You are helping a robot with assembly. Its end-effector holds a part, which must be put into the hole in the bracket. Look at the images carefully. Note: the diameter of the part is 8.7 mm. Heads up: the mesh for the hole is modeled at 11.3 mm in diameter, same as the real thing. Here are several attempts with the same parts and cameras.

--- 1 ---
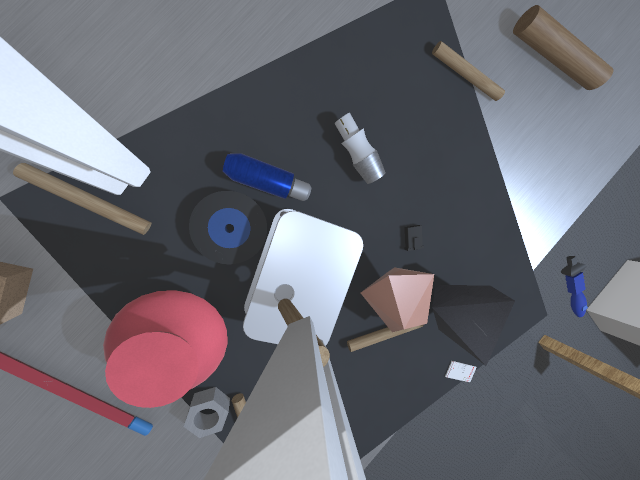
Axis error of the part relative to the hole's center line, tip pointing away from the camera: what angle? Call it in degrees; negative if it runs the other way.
5
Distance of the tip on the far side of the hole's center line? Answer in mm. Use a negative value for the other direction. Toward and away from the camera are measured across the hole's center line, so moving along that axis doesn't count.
4.9
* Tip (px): (284, 305)
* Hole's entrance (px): (284, 293)
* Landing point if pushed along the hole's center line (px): (283, 301)

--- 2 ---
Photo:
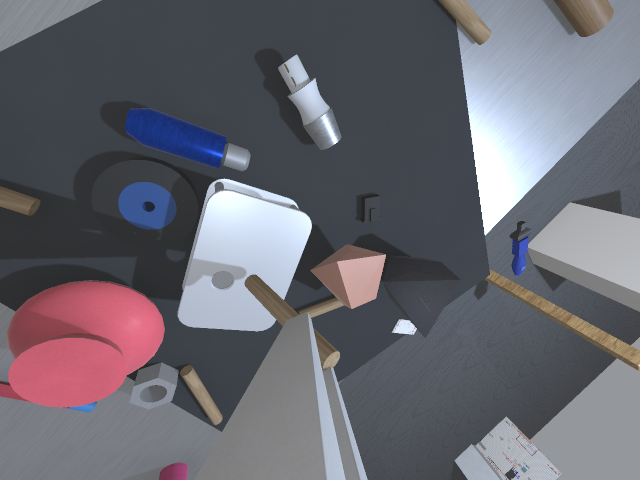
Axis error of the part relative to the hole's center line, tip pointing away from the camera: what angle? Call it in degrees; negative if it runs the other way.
-2
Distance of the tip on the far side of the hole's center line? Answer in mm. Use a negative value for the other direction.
-1.5
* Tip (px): (252, 281)
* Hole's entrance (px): (222, 281)
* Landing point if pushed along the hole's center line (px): (250, 274)

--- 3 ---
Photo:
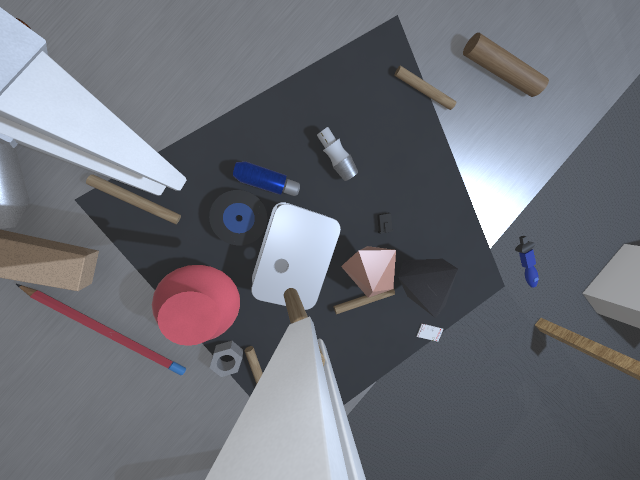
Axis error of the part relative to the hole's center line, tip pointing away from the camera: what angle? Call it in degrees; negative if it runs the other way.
0
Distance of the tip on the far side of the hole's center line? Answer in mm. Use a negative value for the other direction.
0.0
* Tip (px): (290, 294)
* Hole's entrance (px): (281, 266)
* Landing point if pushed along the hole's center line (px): (281, 266)

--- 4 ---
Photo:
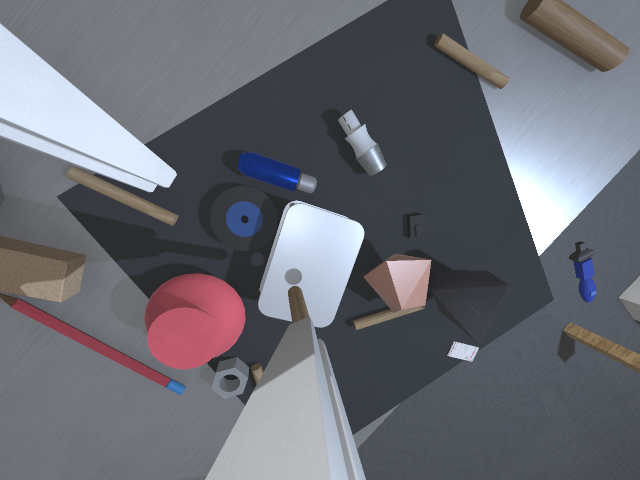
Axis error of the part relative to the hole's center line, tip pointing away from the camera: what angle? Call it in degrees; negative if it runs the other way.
0
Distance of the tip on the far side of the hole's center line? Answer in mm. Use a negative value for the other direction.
0.1
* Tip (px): (295, 292)
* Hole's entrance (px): (293, 276)
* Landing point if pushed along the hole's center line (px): (291, 277)

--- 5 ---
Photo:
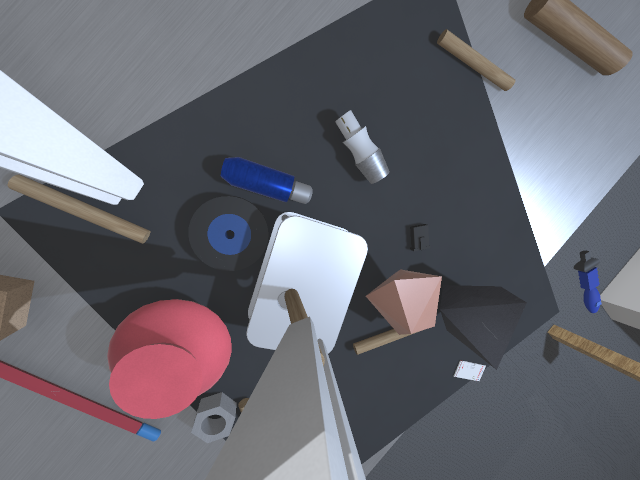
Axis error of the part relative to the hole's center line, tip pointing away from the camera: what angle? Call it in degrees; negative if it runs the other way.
1
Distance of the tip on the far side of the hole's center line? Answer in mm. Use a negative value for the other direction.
-2.7
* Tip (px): (291, 295)
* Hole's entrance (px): (287, 300)
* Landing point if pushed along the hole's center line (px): (291, 294)

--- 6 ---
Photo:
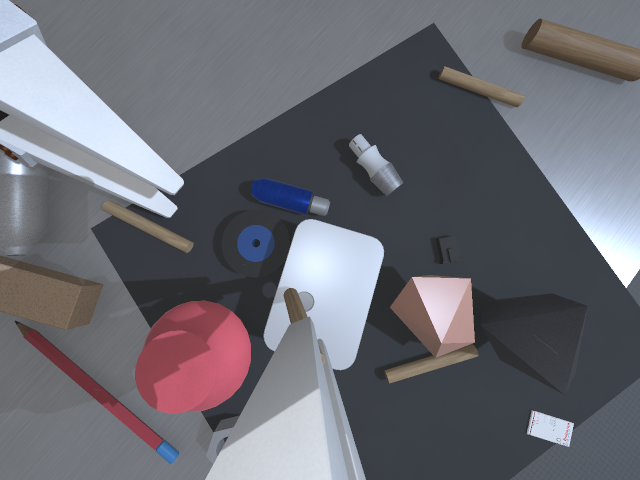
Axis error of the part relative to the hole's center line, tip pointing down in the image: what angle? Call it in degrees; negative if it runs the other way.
-16
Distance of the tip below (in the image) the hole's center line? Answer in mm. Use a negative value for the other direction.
-4.6
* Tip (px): (290, 294)
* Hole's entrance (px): (303, 301)
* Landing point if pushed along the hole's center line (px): (291, 294)

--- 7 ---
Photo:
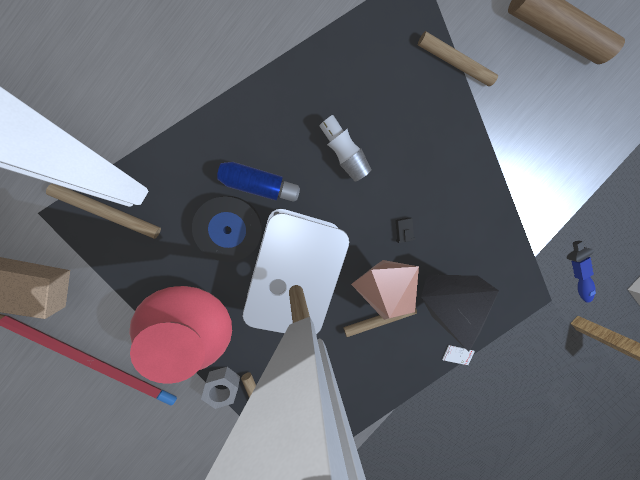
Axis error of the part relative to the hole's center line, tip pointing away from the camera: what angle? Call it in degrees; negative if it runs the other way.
0
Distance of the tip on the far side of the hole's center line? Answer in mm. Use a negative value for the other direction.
-5.9
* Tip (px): (296, 291)
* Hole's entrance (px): (277, 287)
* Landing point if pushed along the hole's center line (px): (293, 277)

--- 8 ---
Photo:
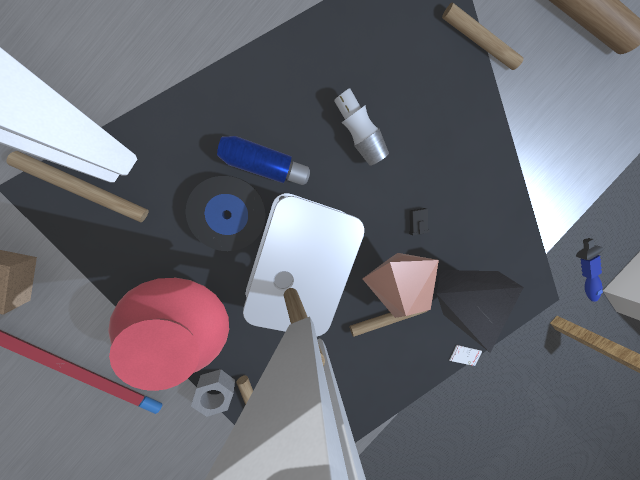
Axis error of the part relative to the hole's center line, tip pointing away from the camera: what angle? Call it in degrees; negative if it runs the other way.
2
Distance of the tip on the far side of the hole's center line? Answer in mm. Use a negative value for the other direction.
7.7
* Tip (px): (290, 294)
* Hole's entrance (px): (283, 280)
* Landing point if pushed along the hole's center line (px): (289, 291)
